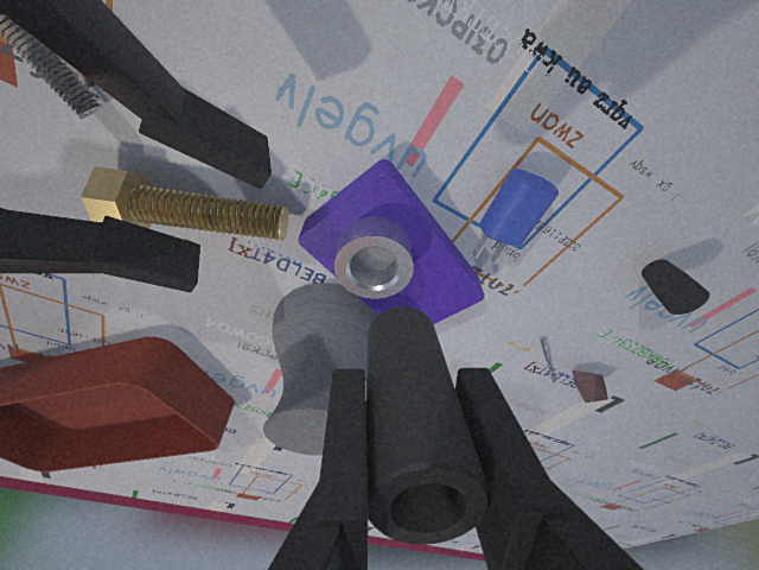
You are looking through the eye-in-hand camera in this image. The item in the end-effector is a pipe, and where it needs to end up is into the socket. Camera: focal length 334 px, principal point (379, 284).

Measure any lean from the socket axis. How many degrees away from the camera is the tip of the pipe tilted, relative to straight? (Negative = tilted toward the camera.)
16°
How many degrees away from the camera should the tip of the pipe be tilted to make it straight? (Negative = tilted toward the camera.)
-16°
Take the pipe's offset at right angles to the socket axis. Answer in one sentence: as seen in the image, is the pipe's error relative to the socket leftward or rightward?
Its error is rightward.
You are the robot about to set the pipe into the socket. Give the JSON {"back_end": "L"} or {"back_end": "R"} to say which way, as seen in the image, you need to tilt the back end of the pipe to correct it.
{"back_end": "L"}
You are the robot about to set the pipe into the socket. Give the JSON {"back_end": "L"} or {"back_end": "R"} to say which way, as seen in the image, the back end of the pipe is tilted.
{"back_end": "R"}
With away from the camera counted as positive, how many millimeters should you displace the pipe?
16.1 mm
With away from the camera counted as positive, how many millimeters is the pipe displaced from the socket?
-16.1 mm
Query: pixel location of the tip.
(401, 336)
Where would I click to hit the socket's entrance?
(373, 269)
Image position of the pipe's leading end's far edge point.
(401, 364)
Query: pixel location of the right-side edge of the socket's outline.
(398, 269)
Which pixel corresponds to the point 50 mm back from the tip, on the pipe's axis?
(420, 460)
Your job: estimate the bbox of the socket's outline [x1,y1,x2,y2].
[349, 249, 398, 288]
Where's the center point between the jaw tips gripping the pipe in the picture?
(409, 404)
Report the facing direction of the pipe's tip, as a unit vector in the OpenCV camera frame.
[-0.03, -0.41, 0.91]
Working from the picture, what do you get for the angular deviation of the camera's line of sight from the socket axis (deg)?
38°
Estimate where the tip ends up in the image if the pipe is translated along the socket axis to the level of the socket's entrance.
(396, 244)
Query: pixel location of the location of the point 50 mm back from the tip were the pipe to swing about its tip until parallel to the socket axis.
(409, 492)
